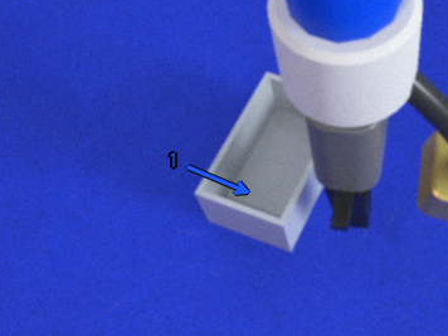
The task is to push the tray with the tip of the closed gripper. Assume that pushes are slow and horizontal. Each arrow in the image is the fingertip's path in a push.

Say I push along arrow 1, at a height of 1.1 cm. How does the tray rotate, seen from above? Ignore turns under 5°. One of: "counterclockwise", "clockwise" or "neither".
counterclockwise
